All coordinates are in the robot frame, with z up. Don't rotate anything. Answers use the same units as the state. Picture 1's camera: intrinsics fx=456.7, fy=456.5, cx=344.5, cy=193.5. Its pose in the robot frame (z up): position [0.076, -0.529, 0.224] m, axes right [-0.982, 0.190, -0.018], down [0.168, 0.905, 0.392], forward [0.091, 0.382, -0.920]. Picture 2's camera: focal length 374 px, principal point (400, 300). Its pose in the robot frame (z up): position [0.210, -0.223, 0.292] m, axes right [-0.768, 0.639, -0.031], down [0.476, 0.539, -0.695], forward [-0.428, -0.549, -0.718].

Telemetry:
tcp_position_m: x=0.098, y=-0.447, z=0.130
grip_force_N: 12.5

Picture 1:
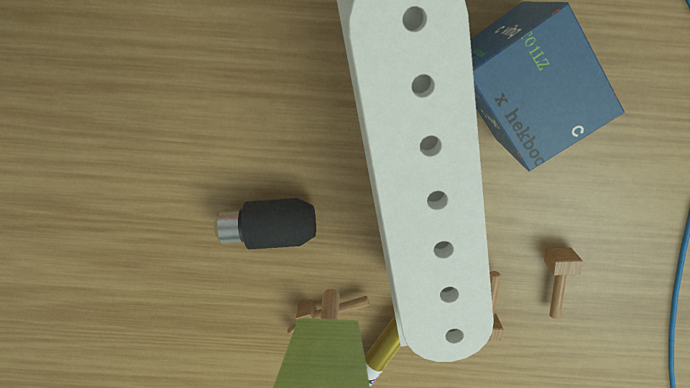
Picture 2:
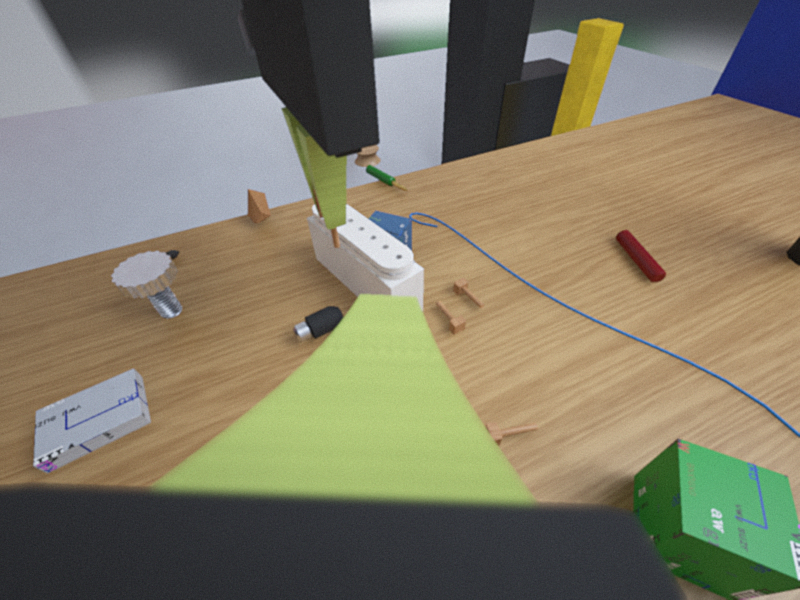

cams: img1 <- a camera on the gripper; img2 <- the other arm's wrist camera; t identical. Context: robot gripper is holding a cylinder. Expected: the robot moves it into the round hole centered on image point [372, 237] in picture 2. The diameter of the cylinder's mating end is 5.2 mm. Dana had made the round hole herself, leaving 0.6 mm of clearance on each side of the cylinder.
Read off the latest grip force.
12.5 N
